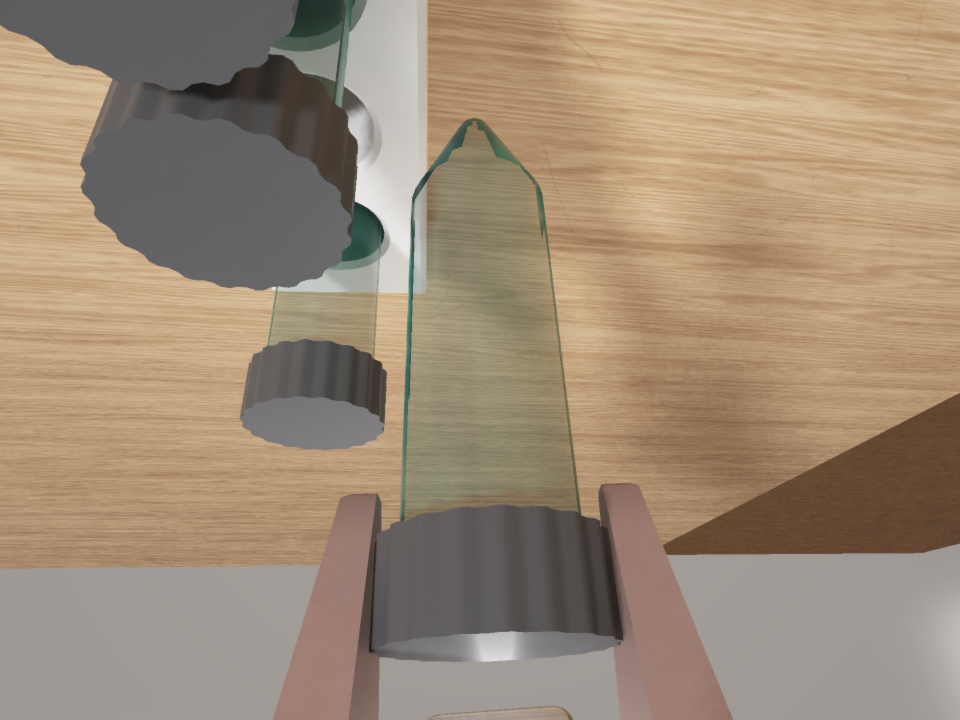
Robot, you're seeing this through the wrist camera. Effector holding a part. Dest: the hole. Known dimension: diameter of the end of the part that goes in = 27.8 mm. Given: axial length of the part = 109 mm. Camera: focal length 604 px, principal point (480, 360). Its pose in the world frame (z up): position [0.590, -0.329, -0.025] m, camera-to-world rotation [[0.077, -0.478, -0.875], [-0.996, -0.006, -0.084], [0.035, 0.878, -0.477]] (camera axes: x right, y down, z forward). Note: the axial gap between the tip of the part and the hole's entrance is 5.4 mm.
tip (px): (474, 131)
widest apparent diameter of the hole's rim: 130 px
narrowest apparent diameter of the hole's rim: 94 px
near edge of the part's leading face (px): (476, 118)
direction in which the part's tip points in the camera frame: [-0.03, -0.85, 0.52]
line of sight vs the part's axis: 37.9 deg
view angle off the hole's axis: 42.3 deg
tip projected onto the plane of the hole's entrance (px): (473, 114)
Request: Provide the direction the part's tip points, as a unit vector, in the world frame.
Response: [-0.05, -0.01, -1.00]
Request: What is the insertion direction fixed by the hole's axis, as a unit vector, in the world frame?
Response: [0.00, 0.00, -1.00]
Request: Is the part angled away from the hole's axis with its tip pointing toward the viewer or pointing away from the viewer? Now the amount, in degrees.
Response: away, 2.9 deg
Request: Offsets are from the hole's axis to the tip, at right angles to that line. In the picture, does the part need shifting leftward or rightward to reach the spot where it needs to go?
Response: It needs shifting leftward.
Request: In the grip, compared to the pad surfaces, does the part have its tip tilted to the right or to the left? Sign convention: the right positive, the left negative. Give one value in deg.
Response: 0.0
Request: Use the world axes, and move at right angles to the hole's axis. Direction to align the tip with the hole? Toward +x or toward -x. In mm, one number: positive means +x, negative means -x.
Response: -7.0
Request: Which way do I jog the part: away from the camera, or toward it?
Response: away
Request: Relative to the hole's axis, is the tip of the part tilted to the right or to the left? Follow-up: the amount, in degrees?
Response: right, 0.6 deg
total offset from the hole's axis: 39.2 mm
